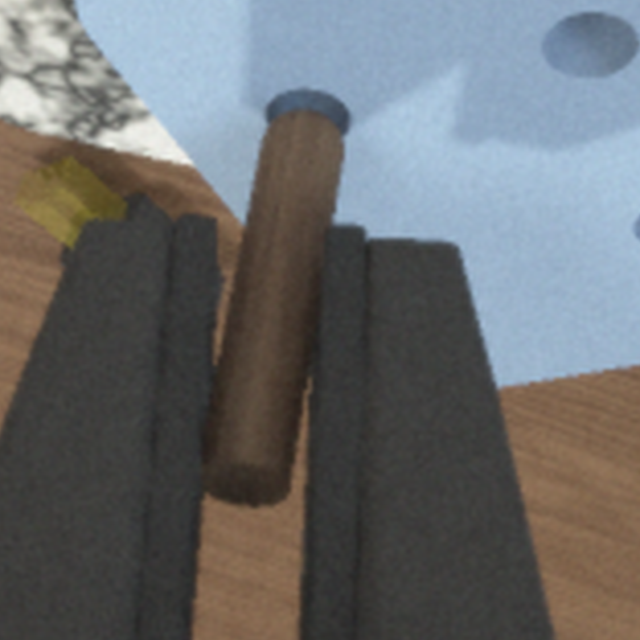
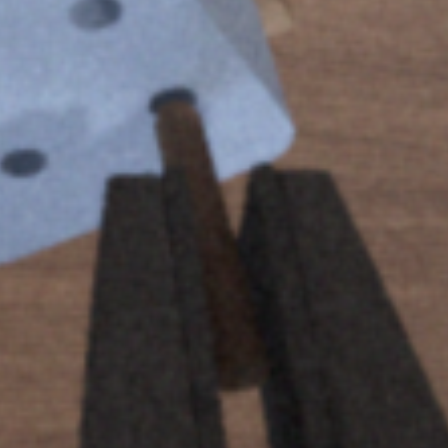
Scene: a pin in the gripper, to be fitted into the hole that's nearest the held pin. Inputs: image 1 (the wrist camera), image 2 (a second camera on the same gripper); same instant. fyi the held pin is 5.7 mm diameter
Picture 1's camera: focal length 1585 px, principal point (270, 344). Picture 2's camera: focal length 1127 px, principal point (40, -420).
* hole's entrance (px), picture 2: (172, 102)
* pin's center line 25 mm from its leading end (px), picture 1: (251, 434)
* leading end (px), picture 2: (173, 104)
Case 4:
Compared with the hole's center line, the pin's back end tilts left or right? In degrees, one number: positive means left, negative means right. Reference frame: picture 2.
-2.4
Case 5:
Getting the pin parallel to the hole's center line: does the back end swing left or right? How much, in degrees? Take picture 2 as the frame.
left, 2.4°
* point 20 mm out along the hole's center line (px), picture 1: (277, 364)
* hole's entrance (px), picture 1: (308, 118)
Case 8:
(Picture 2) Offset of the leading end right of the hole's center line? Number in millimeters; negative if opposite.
0.0
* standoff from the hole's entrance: 0.2 mm
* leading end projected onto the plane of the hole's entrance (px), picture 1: (308, 117)
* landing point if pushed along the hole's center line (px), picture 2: (172, 103)
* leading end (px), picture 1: (307, 119)
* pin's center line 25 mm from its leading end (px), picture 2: (232, 338)
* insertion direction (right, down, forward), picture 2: [-0.09, -0.53, 0.85]
